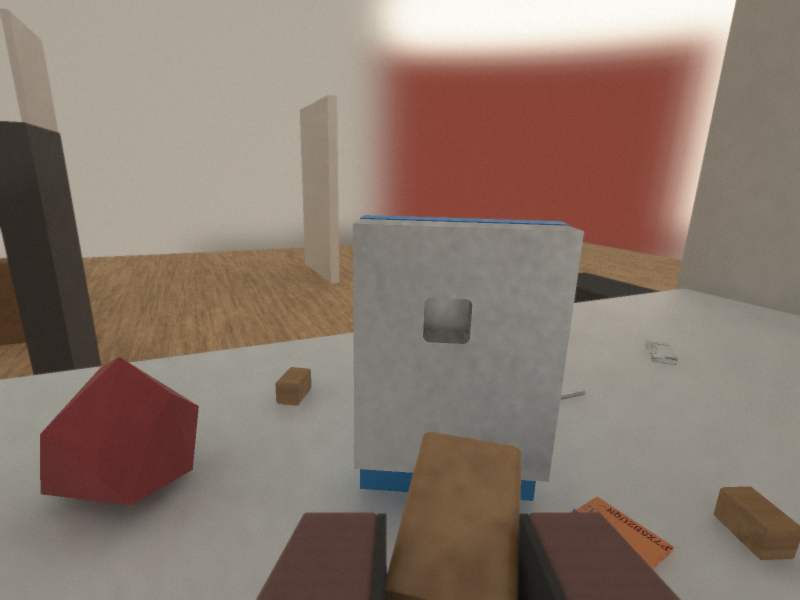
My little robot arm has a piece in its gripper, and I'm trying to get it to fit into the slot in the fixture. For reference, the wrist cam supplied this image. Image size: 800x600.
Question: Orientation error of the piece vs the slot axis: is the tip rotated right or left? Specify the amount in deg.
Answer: 13° right
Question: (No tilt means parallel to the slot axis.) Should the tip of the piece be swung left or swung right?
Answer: It should be swung left.
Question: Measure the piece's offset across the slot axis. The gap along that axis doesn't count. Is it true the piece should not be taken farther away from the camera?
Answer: No
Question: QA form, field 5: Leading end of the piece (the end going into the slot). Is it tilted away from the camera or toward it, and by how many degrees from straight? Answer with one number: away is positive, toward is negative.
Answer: -16°
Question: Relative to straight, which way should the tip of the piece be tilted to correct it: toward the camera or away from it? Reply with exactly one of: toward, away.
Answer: away
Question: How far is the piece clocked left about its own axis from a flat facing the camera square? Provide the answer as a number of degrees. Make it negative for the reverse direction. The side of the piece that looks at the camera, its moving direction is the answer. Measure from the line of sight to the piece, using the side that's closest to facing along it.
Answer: 3
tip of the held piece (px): (469, 466)
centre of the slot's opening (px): (447, 321)
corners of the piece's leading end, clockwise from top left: (427, 430), (517, 445), (509, 499), (429, 483)
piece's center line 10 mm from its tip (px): (461, 528)
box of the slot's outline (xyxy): [422, 297, 472, 344]
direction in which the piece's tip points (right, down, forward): [0.25, -0.54, 0.80]
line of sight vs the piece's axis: 54°
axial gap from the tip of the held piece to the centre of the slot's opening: 86.0 mm
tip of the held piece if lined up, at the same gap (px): (466, 493)
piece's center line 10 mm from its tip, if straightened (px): (476, 514)
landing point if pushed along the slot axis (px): (448, 306)
